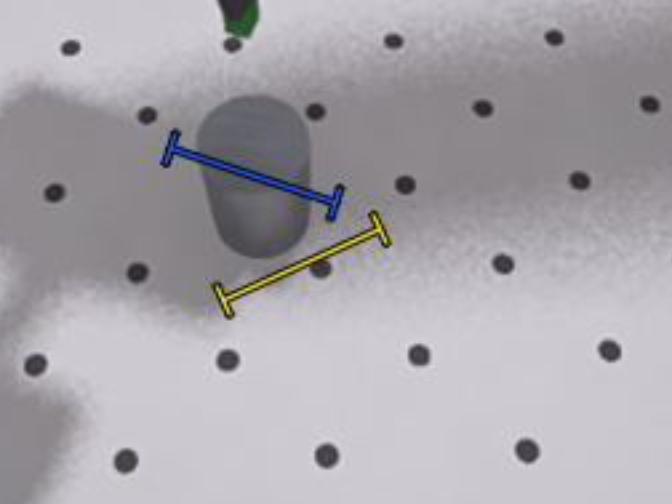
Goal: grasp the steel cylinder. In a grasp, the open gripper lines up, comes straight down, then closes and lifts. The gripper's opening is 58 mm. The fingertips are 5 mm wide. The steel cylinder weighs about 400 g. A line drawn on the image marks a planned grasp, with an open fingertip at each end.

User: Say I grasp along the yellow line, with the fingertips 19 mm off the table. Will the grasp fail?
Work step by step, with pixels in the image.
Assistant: Open fingertips: [223, 300] and [379, 229]
Way in: clear.
Between the pads: nothing. They close 11 mm to the side of it.
Answer: Yes
